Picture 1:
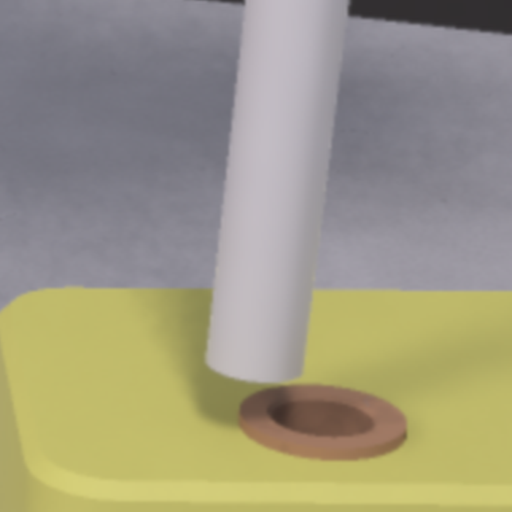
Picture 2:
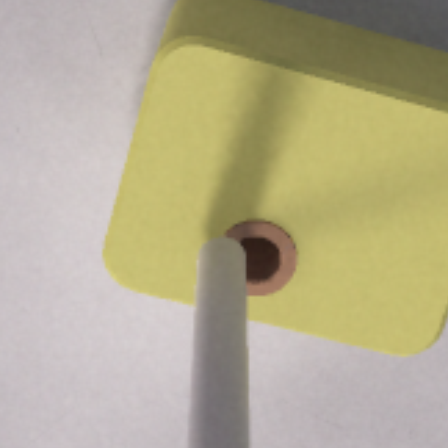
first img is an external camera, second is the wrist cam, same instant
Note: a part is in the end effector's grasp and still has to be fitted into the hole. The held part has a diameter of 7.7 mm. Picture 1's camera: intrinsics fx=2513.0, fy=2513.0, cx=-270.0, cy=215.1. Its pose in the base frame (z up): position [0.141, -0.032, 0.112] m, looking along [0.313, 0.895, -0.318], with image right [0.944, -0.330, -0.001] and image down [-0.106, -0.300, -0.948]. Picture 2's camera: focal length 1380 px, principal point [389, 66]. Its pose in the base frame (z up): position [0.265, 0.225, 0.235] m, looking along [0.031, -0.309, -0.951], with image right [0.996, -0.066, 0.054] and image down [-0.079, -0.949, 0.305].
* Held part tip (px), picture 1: [254, 365]
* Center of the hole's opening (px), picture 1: [322, 415]
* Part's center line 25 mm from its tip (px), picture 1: [289, 61]
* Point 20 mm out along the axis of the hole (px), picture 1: [341, 178]
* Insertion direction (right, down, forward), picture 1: [0.00, 0.95, 0.32]
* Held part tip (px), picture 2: [221, 259]
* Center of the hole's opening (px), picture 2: [256, 259]
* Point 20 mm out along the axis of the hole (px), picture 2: [250, 319]
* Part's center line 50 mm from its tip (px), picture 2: [218, 431]
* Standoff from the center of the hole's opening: 4.0 mm
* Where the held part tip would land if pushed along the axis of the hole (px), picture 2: [223, 248]
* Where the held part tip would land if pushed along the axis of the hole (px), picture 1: [251, 411]
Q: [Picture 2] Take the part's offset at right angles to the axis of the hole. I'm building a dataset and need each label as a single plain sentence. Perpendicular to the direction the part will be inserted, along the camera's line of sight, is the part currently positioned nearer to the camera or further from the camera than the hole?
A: It is positioned nearer to the camera.
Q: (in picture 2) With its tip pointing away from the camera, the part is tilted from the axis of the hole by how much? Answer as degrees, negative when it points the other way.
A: 1
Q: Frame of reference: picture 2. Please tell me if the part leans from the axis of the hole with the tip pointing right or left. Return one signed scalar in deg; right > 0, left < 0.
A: -3
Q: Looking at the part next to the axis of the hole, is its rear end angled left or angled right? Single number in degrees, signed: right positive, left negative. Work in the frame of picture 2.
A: 3
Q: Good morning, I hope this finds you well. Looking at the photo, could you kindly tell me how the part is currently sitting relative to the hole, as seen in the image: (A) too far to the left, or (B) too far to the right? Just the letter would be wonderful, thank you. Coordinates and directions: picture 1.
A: A
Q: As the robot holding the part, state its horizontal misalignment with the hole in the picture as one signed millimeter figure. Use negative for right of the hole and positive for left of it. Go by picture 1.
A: +5.6 mm
